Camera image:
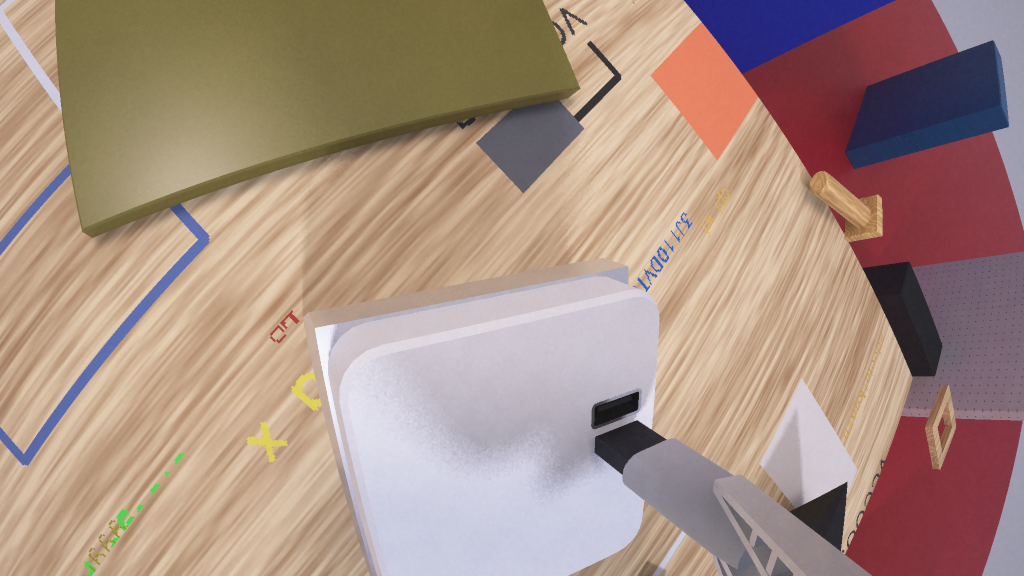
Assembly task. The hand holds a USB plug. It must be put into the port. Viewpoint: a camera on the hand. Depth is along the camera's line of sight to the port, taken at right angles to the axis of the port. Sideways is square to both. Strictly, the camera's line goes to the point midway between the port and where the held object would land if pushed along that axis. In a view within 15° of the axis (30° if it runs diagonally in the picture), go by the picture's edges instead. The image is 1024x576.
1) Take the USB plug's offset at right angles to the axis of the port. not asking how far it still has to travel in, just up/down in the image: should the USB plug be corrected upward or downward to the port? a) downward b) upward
b

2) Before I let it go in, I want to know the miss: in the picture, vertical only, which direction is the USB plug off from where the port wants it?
Down

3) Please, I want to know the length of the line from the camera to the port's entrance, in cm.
12.0 cm

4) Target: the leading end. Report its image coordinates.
(616, 435)

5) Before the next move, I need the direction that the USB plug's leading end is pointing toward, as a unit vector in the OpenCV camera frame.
[-0.46, -0.24, 0.85]

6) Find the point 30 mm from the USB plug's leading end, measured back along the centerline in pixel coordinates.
(712, 505)

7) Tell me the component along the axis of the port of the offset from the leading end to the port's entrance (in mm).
2.3 mm

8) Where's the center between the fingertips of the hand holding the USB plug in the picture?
(722, 504)

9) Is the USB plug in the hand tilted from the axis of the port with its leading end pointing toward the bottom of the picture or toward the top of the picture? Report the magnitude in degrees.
0.0 degrees

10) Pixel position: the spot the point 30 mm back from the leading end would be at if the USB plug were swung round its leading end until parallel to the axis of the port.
(712, 505)

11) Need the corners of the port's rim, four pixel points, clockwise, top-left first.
(594, 406), (639, 390), (637, 410), (593, 426)

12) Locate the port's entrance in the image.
(617, 408)

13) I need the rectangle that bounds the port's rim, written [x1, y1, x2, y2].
[593, 390, 639, 426]

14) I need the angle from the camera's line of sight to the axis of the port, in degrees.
48.0 degrees

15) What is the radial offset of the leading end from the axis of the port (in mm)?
5.7 mm

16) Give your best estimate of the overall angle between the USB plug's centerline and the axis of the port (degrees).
0.0 degrees
